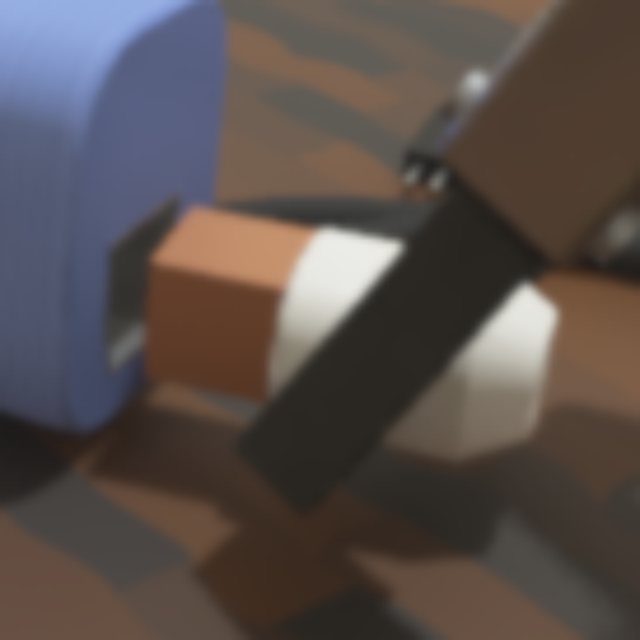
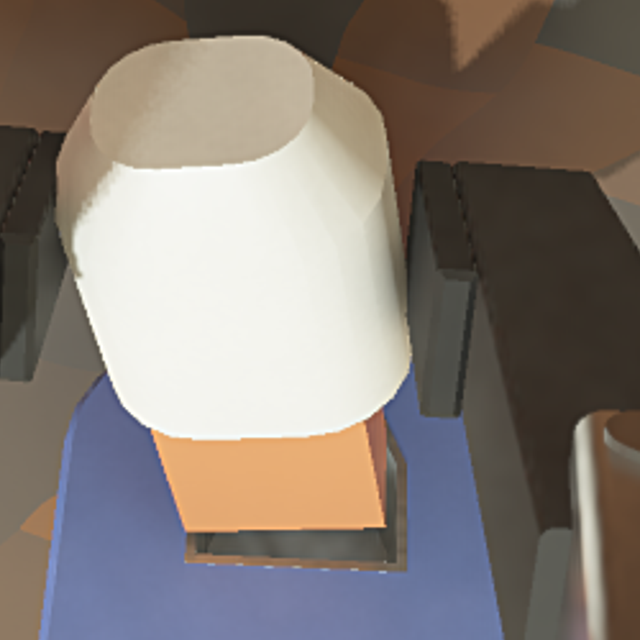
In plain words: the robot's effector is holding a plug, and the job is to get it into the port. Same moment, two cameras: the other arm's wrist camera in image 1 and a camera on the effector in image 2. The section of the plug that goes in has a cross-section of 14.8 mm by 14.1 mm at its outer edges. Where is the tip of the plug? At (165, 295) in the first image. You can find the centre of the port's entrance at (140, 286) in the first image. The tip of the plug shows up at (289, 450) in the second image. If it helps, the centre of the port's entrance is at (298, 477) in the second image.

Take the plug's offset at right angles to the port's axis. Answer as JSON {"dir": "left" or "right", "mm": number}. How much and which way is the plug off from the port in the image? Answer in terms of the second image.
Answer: {"dir": "left", "mm": 0.7}

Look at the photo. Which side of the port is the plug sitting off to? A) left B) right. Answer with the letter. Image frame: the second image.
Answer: A

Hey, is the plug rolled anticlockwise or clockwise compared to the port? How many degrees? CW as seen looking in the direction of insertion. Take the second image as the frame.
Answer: 1° clockwise

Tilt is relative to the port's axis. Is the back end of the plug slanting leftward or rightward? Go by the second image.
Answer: It slants leftward.

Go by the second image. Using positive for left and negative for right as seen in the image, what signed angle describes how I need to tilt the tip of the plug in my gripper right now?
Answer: 8°
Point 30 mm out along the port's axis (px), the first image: (418, 364)
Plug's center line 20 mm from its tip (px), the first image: (356, 335)
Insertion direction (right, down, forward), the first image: [-0.90, -0.25, 0.36]
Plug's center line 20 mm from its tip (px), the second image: (248, 288)
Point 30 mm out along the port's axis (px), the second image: (301, 226)
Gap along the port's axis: 2.5 mm
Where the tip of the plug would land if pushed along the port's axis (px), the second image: (288, 469)
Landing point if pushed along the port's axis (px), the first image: (142, 289)
